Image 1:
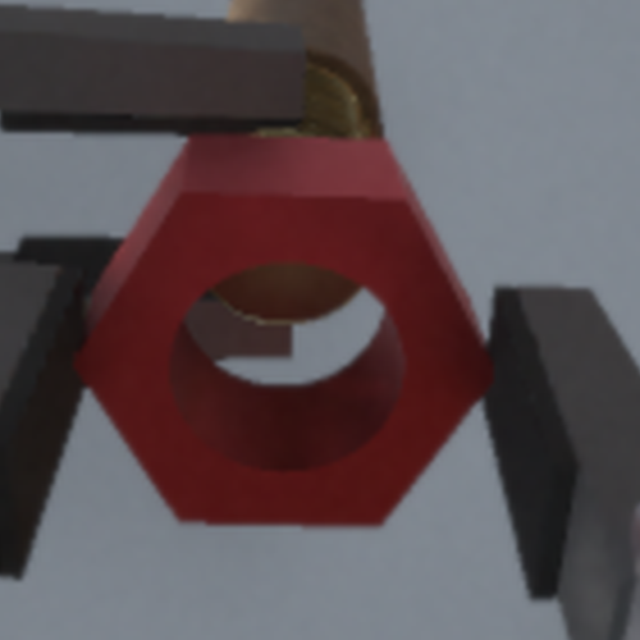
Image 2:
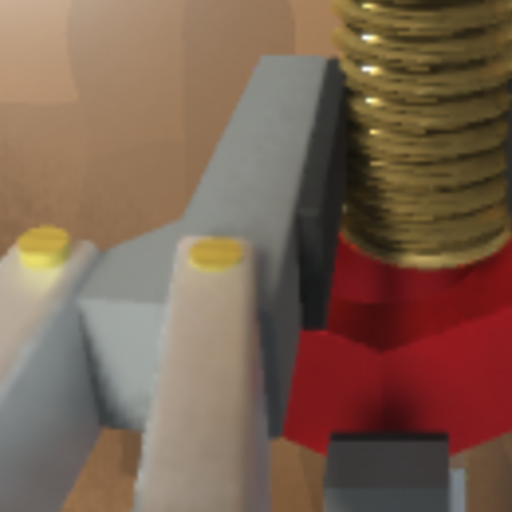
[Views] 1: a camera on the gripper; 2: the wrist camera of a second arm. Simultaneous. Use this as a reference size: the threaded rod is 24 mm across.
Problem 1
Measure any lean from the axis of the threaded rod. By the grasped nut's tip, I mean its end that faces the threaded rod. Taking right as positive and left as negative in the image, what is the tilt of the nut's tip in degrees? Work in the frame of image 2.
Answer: -2°
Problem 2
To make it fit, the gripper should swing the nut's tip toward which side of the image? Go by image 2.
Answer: Right
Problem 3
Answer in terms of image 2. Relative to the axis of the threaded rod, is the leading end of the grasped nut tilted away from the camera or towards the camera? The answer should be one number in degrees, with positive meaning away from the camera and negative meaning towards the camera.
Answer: -2
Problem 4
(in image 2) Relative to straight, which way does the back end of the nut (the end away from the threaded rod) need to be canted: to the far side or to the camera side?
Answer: Camera side
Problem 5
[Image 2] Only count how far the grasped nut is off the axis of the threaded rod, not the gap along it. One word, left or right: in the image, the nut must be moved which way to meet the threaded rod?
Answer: right
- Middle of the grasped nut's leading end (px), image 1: [283, 293]
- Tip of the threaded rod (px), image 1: [284, 241]
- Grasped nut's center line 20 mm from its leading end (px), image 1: [286, 369]
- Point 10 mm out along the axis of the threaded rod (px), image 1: [282, 276]
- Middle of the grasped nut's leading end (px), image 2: [386, 252]
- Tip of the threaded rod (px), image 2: [424, 227]
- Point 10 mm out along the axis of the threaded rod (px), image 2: [423, 292]
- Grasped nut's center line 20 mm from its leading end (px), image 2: [392, 371]
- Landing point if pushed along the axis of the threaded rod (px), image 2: [386, 226]
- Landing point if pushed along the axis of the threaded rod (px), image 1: [283, 279]
